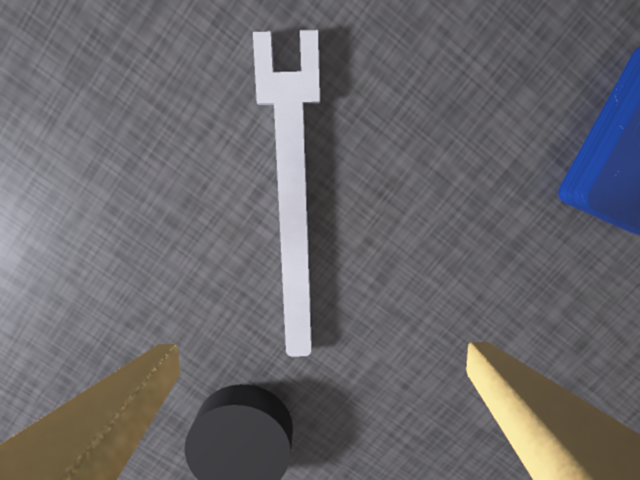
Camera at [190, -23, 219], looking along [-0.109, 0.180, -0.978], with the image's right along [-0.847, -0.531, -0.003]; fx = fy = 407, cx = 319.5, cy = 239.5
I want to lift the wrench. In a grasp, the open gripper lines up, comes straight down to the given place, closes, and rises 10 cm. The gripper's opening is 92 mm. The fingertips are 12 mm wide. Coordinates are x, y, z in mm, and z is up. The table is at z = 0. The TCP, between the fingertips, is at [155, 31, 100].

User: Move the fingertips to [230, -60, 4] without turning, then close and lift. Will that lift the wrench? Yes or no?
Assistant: Yes

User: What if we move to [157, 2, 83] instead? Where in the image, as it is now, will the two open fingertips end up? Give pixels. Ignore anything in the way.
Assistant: [231, 268] and [497, 266]

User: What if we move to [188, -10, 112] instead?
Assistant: [126, 201] and [475, 198]
